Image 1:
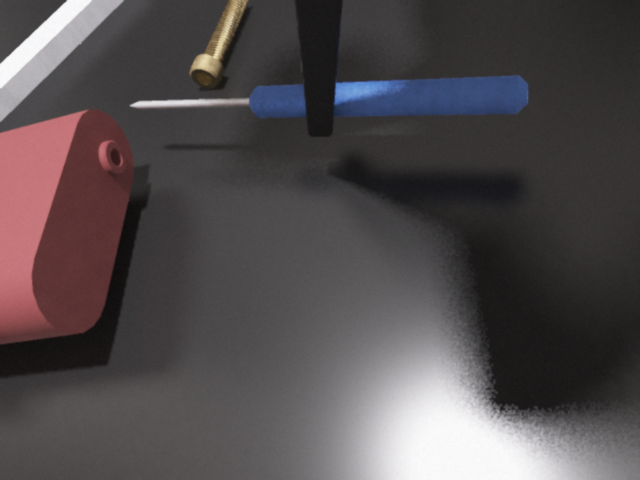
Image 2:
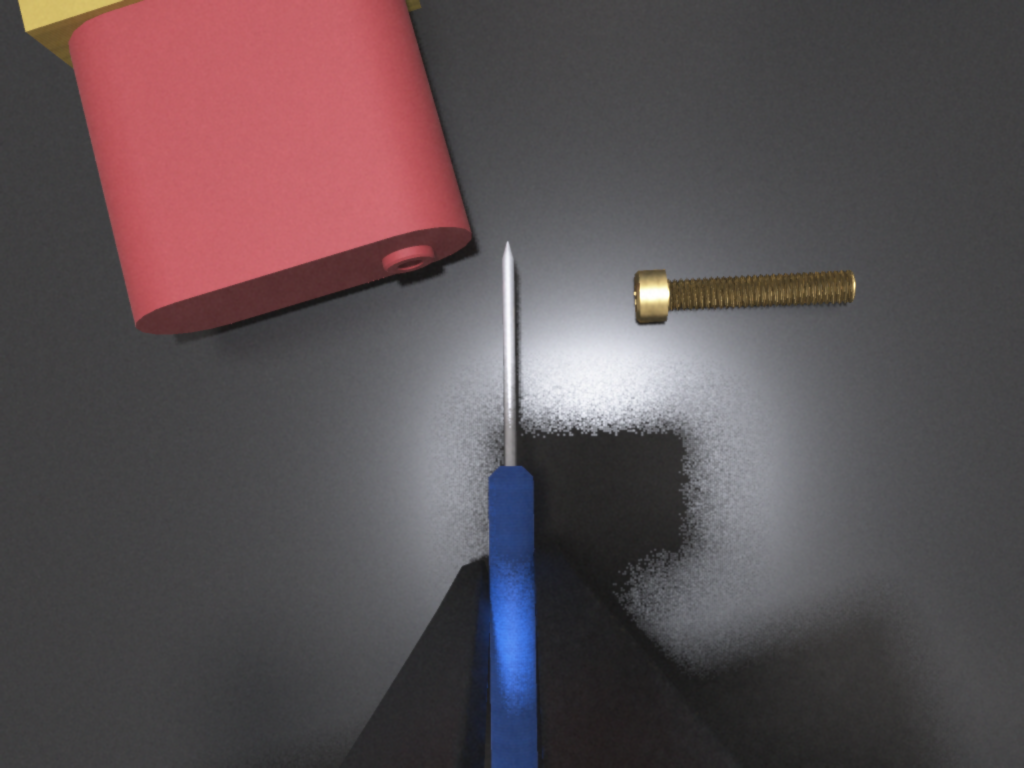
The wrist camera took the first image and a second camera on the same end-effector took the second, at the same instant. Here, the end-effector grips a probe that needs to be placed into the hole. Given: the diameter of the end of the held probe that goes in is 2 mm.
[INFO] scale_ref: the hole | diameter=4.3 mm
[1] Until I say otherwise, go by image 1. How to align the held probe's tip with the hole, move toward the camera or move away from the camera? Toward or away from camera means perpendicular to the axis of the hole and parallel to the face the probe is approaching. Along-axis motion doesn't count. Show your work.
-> Image 1: tip at [130, 105], hole at [116, 157]
Image 2: tip at [507, 241], hole at [410, 265]
Let g be the gap along the axis, d the offset away from image 1's camera, and s the offset downward in image 1
s ≈ -11.8 mm
In image 1 it looks 7.5 mm out along the axis: 0.83 g + 0.55 d + 0.03 s = 7.5
In image 2 it looks 16.9 mm across the axis (right is positive): 0.83 d - 0.55 s = 16.9
Solving: g = 1.2 mm, d = 12.5 mm
So: Toward
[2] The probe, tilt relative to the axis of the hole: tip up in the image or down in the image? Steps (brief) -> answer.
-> Tip at [130, 105]
50 mm back along its center line: [298, 101]
If it were straight, that would be at [305, 60]
The difference has a component of 38.4 px down in the image
At about 4.34 px/mm, that's 38.4 / 4.34 = 8.8 mm
Its back end leans asin(8.8 / 50) = 10° that way, so its tip points up in the image
So: Up
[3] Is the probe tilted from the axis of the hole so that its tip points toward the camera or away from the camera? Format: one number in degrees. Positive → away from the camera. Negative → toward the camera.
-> 11
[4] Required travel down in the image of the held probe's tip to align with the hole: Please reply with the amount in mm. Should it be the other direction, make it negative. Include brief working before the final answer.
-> Tip at [130, 105], hole at [116, 157]
Gap along the axis ≈ 1.2 mm
Pushed straight in, it lands at [126, 106]
Its miss has a component of 46.9 px up in the image
Scale that way ≈ 3.96 px/mm
Offset = 46.9 / 3.96 = 11.8 mm
So: 11.8
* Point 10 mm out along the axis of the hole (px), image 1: [150, 149]
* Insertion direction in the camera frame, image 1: [-0.95, 0.16, 0.26]
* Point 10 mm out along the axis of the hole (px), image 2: [425, 320]
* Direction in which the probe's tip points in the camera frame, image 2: [-0.01, -1.00, 0.08]
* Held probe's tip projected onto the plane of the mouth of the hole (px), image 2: [505, 234]
